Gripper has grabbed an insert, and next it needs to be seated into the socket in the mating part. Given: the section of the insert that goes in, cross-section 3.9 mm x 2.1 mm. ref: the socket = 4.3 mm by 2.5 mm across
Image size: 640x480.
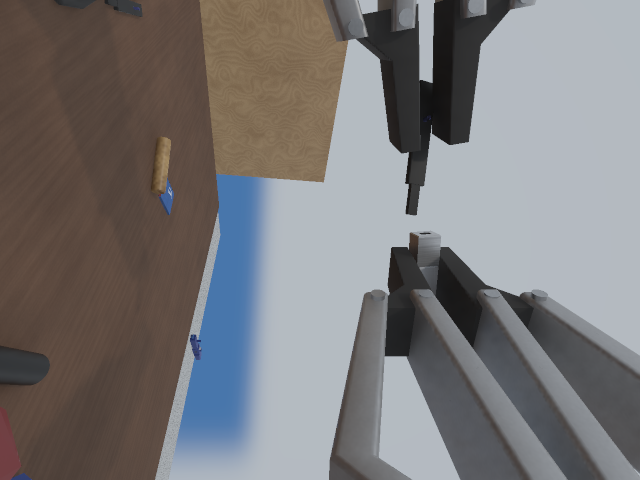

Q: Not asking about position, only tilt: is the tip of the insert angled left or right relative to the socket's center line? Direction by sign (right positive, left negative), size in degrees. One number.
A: -4

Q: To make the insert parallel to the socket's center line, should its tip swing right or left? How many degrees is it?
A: 4° right

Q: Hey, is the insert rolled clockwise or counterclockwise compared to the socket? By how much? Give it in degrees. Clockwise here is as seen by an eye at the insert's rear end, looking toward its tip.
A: Hard to tell from this view: probably between 5° clockwise and 41° counterclockwise. A closer look or another angle would help.
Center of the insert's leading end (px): [410, 214]
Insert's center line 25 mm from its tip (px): [418, 151]
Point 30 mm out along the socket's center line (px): [430, 157]

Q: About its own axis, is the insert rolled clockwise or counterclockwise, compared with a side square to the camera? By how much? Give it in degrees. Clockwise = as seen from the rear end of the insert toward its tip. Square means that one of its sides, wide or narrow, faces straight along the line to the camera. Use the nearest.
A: Unclear from this view: probably between 8° clockwise and 38° counterclockwise. I'd look again from closer, or from another side.

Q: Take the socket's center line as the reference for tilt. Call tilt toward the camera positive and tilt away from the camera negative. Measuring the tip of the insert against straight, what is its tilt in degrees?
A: +17°

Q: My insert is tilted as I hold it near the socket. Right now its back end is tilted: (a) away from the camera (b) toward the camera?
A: a

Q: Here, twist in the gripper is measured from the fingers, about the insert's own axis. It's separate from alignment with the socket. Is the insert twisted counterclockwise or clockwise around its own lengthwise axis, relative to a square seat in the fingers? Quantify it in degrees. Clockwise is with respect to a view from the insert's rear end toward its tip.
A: Hard to tell from this view: somewhere between 9° counterclockwise and 55° counterclockwise. A closer look or another angle would help.
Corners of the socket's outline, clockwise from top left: [418, 233], [428, 232], [431, 233], [421, 234]
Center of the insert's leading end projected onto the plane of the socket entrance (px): [409, 235]

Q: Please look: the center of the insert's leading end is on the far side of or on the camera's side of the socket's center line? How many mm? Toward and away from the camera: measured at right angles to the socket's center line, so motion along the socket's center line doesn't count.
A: 4.0 mm to the camera's side

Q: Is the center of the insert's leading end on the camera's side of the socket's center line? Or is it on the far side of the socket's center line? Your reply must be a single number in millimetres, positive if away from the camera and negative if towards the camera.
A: -4.0
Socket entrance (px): [425, 233]
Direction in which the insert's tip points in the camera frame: [-0.12, 0.99, 0.01]
